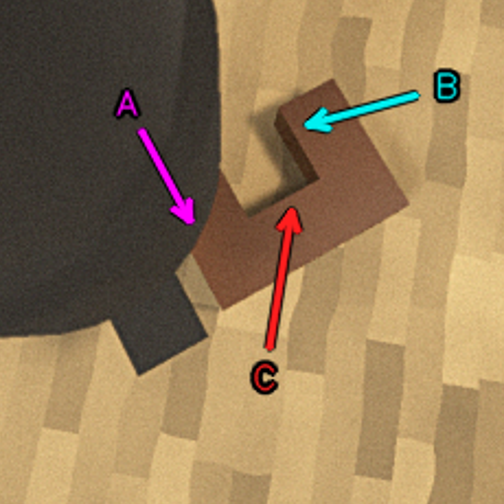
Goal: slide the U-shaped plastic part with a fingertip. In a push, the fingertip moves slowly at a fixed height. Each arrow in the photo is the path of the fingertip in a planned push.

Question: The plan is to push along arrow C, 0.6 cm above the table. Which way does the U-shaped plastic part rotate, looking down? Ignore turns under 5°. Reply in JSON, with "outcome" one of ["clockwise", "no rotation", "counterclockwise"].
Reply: {"outcome": "no rotation"}
